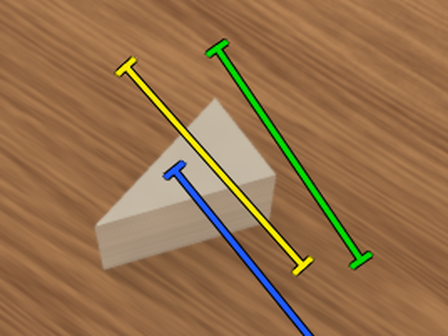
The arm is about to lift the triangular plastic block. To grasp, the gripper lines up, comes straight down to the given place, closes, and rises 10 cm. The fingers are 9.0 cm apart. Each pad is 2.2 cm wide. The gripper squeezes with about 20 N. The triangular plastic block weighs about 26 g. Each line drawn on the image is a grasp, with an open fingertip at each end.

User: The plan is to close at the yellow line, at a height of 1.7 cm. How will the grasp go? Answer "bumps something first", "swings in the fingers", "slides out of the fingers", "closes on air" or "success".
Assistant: success
